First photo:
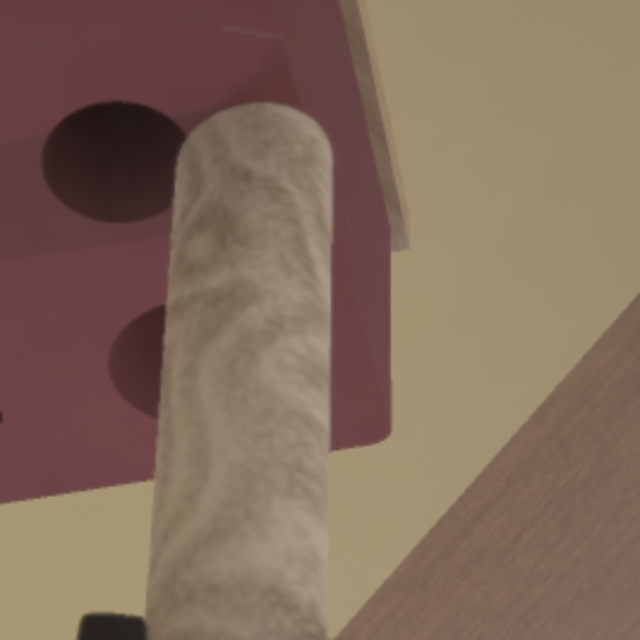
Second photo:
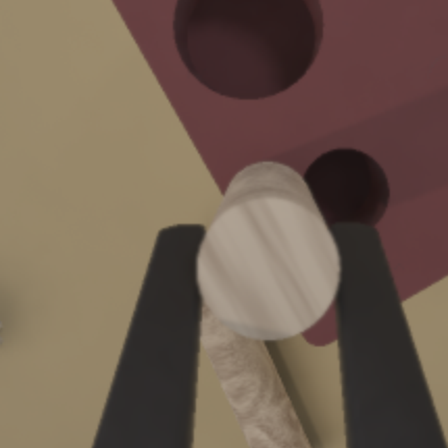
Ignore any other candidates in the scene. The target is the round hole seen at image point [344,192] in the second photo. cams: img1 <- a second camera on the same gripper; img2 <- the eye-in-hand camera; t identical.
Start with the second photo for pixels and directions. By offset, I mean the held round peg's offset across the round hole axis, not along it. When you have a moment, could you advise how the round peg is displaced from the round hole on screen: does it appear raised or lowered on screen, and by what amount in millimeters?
Lowered, 2.9 mm
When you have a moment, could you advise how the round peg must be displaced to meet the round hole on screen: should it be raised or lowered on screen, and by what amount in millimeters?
Raised, 2.9 mm
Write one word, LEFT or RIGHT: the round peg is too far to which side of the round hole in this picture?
LEFT
